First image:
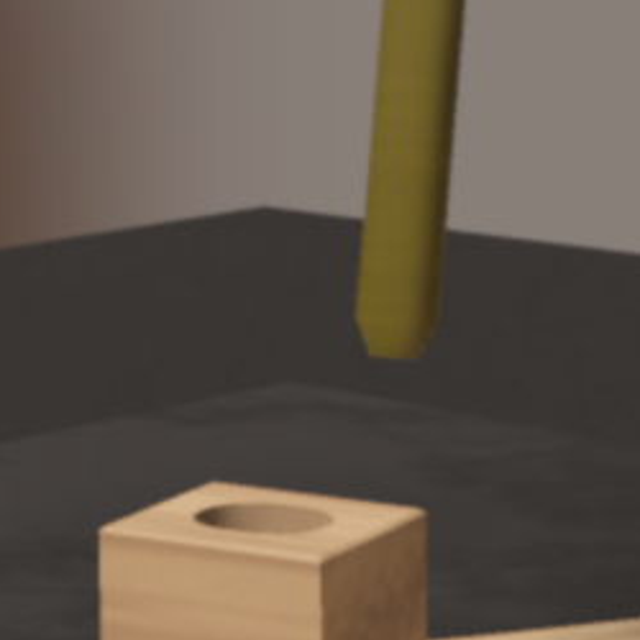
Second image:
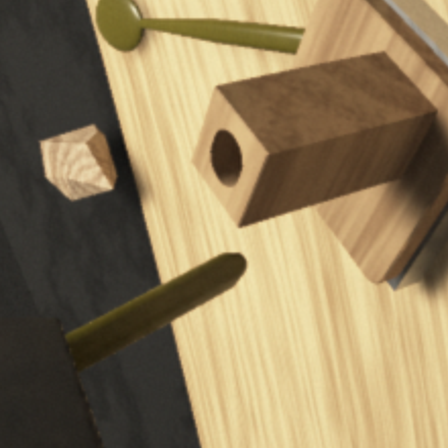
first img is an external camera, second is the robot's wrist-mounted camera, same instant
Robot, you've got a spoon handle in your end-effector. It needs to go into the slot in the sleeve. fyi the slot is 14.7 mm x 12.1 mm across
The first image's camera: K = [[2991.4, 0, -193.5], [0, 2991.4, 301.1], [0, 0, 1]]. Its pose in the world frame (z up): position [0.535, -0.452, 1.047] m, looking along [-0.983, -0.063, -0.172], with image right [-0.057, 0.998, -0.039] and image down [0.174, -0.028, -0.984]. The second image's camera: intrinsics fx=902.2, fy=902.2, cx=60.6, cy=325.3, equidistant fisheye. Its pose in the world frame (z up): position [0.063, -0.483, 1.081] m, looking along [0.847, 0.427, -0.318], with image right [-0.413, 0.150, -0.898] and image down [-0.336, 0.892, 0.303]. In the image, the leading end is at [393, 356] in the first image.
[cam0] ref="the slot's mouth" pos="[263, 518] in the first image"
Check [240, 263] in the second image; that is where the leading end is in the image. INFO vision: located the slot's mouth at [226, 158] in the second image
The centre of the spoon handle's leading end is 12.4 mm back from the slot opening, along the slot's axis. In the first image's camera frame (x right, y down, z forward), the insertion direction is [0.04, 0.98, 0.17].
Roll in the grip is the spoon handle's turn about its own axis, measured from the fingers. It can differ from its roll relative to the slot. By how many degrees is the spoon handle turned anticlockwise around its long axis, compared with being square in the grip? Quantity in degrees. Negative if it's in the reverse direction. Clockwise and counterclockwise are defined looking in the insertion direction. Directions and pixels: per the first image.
-20

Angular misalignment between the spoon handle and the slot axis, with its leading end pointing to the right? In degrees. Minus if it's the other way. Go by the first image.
-5

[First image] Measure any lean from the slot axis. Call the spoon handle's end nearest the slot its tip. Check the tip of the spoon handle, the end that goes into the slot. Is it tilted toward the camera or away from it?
Toward the camera

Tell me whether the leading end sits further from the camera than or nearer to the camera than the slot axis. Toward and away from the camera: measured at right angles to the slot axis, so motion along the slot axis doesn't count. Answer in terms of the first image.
further

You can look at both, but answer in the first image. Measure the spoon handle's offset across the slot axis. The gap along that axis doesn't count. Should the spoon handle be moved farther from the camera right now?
No
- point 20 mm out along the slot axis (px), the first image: [260, 328]
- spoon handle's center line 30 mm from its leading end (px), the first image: [417, 82]
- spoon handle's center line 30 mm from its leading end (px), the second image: [128, 323]
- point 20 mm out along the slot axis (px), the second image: [152, 178]
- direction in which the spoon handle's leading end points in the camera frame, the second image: [0.83, -0.43, 0.36]
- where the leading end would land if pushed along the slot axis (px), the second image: [286, 247]
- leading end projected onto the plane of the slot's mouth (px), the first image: [394, 467]
